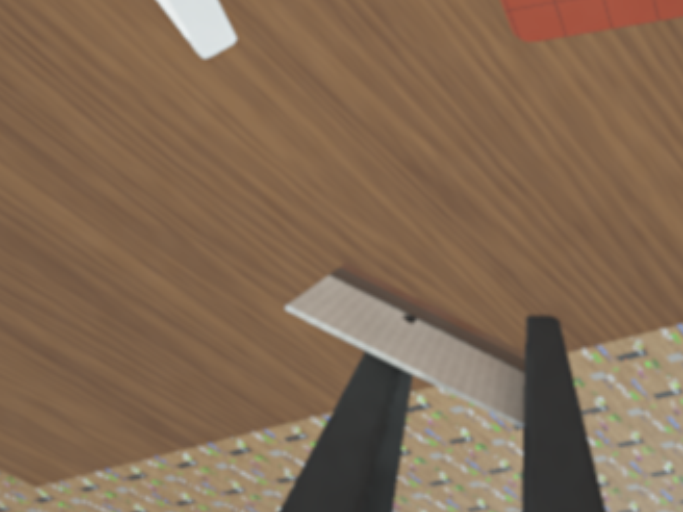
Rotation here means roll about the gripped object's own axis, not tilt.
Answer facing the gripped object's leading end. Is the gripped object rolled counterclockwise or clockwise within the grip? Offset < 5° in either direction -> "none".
counterclockwise
